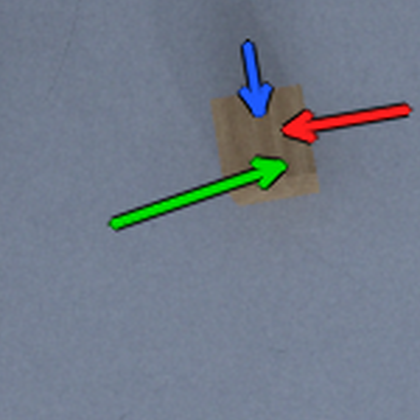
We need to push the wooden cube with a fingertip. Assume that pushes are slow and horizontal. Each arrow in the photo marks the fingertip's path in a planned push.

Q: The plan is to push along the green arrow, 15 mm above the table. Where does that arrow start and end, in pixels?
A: From (114, 223) to (280, 166)

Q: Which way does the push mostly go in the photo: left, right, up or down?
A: right

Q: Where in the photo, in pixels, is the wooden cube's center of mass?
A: (268, 148)

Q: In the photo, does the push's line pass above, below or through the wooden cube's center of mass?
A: Below it

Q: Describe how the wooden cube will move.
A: It slides, and turns counterclockwise by about 30° (seen from above).
